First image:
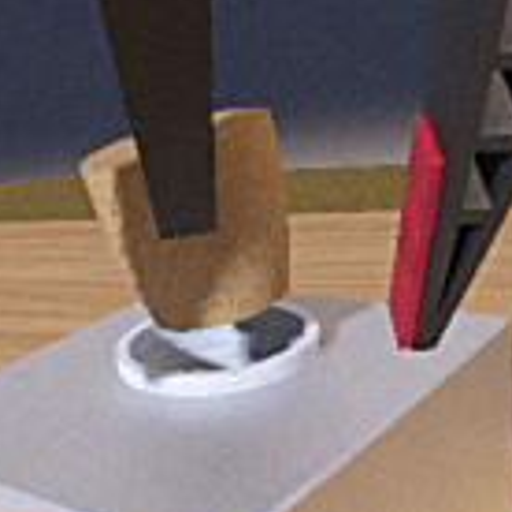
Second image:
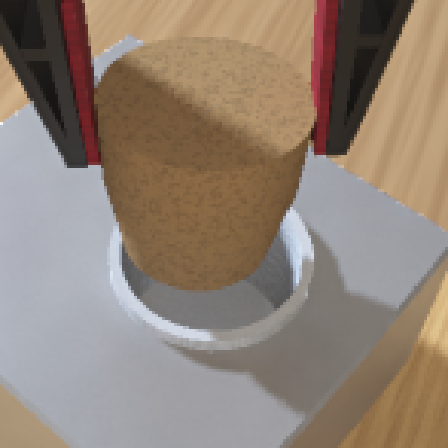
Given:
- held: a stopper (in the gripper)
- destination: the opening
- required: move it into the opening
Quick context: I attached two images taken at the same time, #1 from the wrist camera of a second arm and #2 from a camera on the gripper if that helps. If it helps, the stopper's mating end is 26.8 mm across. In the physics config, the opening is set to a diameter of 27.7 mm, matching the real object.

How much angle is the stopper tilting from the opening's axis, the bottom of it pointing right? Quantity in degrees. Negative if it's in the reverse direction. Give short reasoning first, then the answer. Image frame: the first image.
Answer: Bottom at (222, 301)
10 mm back along its center line: (203, 239)
If it were straight, that would be at (213, 237)
The difference has a component of 9.7 px left
At about 6.84 px/mm, that's 9.7 / 6.84 = 1.4 mm
Its upper end leans asin(1.4 / 10) = 8° that way, so its bottom points right
So: 8

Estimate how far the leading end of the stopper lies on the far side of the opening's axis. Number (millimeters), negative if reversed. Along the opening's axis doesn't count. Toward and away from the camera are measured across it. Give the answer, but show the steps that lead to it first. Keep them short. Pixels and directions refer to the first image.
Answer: The first image: bottom at (222, 301), opening at (216, 336)
The second image: bottom at (196, 236), opening at (211, 252)
Let g be the gap along the axis, d the offset away from the first image's camera, and s the offset to the right in the first image
s ≈ 1.5 mm
In the first image it looks 4.9 mm out along the axis: 0.94 g + 0.35 d = 4.9
In the second image it looks -2.4 mm across the axis (right is positive): 1.0 d + 0.08 s = -2.4
Solving: g = 6.2 mm, d = -2.5 mm
So: -2.5

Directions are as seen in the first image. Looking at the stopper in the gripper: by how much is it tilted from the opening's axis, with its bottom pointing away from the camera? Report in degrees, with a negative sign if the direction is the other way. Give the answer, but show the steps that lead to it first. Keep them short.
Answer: If it were straight, the stopper would be seen about 71° from end-on
It's seen about 72° from end-on
Its upper end leans 72 - 71 = 1° farther from the camera, so its bottom points closer to the camera
So: -1
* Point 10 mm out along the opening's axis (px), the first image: (208, 273)
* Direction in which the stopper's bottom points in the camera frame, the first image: [0.27, 0.94, 0.21]
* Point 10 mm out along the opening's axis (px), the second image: (214, 213)
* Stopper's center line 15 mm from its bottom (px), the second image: (201, 159)
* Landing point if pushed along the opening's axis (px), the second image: (194, 260)
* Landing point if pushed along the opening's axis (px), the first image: (227, 340)

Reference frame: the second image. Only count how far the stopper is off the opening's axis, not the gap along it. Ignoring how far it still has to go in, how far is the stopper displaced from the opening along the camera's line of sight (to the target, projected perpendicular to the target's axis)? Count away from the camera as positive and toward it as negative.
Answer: -1.7 mm

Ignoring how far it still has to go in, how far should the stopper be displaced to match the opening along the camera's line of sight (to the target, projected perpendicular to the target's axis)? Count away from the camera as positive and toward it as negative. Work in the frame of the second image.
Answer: +1.7 mm
